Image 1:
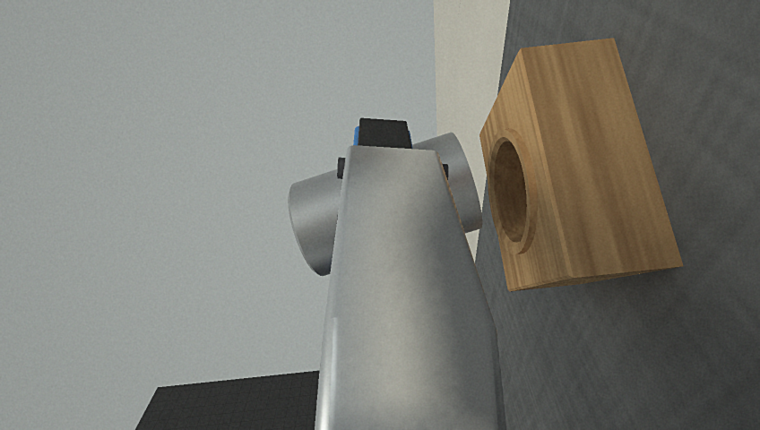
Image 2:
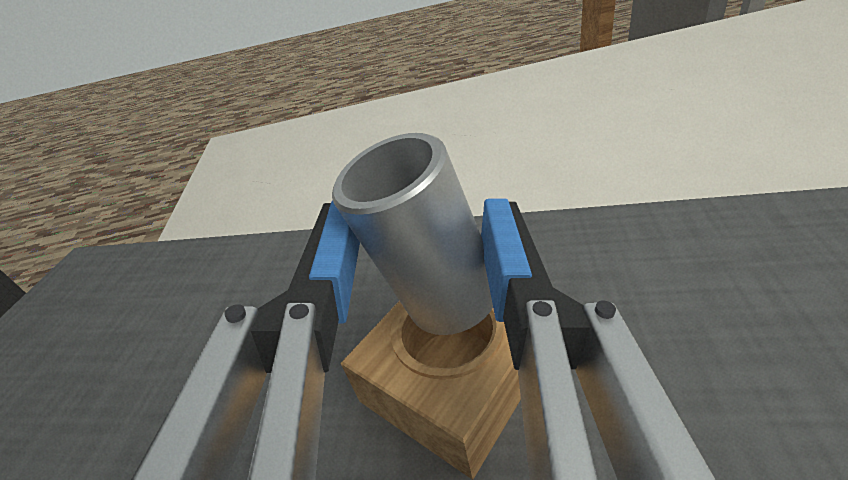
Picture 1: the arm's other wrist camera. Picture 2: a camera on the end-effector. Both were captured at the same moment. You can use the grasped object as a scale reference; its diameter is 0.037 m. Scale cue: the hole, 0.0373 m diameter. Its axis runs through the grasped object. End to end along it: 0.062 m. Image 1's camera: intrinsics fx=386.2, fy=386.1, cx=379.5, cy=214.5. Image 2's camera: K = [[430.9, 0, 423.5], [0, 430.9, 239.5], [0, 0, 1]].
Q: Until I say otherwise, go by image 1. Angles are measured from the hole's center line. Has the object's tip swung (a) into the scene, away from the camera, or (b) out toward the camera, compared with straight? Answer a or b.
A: b

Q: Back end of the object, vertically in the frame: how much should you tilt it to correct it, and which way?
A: 11°, up
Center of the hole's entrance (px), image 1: (505, 192)
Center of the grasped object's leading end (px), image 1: (464, 180)
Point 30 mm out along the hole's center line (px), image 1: (424, 201)
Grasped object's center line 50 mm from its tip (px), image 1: (337, 220)
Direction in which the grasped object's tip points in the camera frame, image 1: [0.95, -0.30, -0.08]
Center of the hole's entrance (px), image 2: (446, 325)
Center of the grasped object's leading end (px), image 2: (452, 293)
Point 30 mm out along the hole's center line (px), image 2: (434, 272)
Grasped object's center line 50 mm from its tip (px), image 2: (401, 197)
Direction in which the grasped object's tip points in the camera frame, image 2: [0.36, 0.68, 0.64]
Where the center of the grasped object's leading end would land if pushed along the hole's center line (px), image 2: (456, 317)
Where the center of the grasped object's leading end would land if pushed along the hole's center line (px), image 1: (503, 176)
